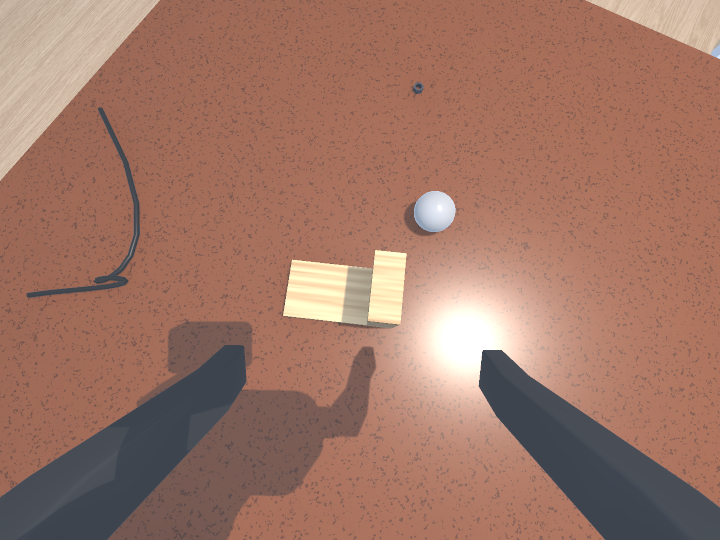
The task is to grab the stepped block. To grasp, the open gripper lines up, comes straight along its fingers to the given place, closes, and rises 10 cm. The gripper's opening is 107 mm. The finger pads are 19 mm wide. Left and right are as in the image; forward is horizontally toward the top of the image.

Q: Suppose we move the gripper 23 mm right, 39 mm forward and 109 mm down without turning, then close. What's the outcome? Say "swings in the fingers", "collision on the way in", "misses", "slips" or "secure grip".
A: secure grip

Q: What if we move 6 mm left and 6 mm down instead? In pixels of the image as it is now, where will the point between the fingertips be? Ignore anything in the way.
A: (349, 365)

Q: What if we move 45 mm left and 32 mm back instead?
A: (259, 441)

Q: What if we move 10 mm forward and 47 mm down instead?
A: (362, 343)

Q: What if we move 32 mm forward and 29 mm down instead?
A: (362, 303)

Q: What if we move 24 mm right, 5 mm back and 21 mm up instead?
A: (422, 383)

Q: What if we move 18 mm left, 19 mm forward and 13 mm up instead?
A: (320, 323)

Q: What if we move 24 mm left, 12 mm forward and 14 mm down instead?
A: (315, 340)

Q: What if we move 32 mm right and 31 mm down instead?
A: (420, 362)
